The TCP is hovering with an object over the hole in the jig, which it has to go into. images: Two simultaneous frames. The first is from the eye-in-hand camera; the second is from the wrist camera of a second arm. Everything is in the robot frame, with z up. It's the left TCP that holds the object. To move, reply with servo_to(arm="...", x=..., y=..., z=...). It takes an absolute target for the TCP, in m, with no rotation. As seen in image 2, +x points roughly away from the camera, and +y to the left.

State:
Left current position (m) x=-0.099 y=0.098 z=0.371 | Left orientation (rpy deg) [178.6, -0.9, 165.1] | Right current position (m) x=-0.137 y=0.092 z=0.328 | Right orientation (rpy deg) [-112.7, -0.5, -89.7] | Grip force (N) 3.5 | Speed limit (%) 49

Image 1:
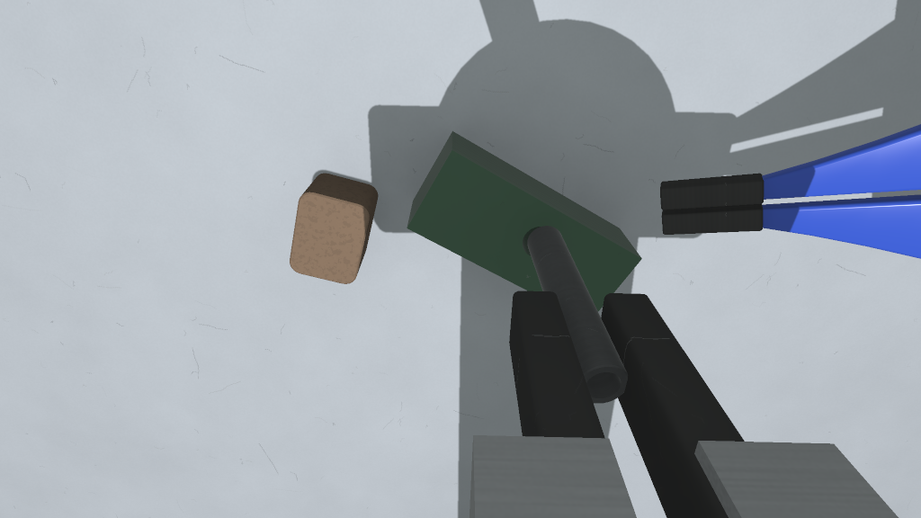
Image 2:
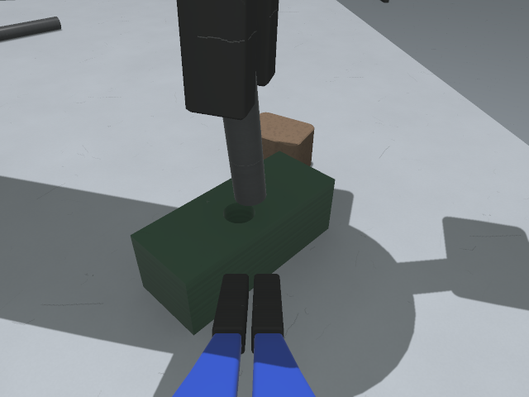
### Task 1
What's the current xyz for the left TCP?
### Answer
x=-0.099 y=0.098 z=0.371

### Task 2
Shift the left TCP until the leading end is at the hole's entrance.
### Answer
servo_to(arm="left", x=-0.098, y=0.102, z=0.362)

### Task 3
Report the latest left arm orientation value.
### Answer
[178.6, -0.9, 165.1]

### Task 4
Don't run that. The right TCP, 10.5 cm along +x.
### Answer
servo_to(arm="right", x=-0.032, y=0.092, z=0.328)
